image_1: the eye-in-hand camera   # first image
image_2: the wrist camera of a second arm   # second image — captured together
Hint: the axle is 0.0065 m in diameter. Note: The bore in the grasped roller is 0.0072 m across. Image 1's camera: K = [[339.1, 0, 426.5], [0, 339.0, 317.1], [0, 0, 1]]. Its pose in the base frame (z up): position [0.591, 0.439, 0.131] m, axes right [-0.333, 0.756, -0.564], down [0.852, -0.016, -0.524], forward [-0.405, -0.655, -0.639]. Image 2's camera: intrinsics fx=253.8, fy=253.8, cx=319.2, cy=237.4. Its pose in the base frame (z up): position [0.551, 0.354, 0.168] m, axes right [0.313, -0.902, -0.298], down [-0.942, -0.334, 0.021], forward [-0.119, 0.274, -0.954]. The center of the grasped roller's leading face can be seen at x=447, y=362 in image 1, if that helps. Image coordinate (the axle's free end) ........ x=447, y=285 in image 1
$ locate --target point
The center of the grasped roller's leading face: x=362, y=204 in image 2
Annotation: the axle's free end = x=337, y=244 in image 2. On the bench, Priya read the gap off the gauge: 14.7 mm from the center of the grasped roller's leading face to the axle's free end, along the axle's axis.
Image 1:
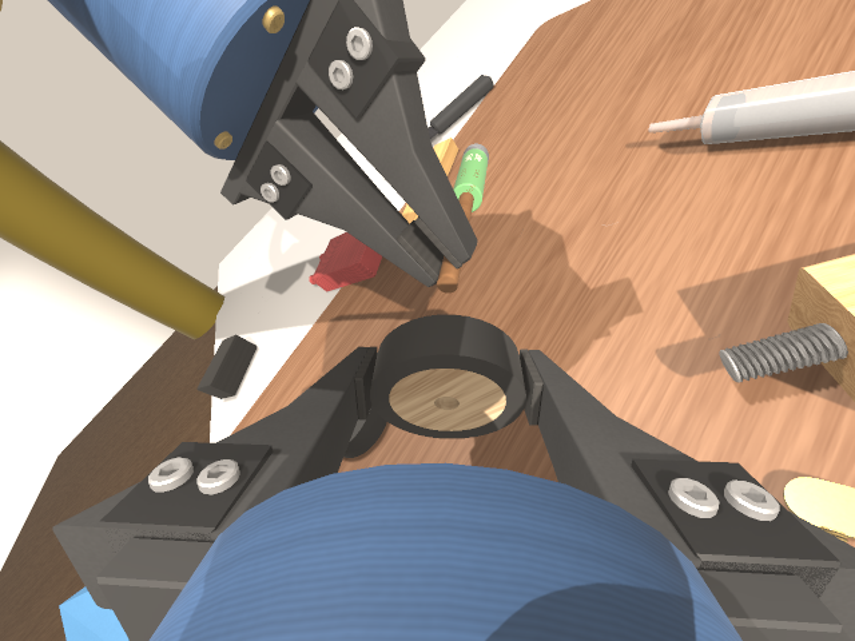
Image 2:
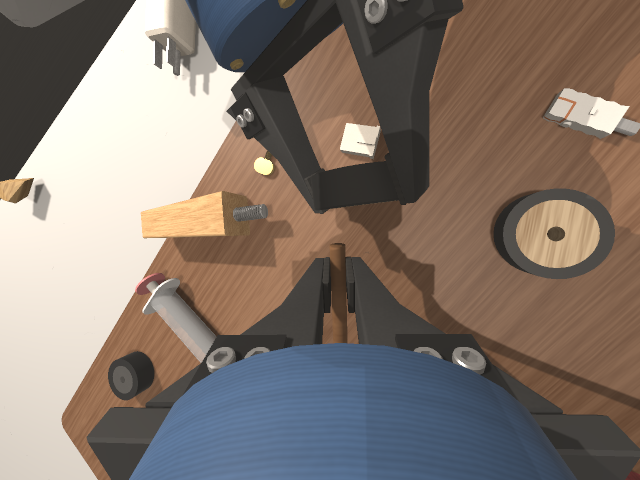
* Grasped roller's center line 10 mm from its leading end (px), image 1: x=447, y=389
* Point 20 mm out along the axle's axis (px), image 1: x=436, y=331
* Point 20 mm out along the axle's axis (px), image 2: x=335, y=195
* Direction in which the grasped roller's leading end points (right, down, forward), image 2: [0.12, 0.99, 0.10]
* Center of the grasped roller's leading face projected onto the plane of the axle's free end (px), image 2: x=362, y=236
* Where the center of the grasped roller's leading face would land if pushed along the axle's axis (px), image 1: x=453, y=329

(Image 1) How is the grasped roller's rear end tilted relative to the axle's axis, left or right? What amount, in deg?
Right, 7°

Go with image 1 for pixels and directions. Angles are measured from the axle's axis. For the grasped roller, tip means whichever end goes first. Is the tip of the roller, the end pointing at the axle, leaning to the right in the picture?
No

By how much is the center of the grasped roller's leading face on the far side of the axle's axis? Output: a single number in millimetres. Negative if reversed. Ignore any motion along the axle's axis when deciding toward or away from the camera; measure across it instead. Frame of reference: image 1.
19

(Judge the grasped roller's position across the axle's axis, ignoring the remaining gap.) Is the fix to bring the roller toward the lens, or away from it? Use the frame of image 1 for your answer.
Toward the lens, 19 mm.

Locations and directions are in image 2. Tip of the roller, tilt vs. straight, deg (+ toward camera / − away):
5°
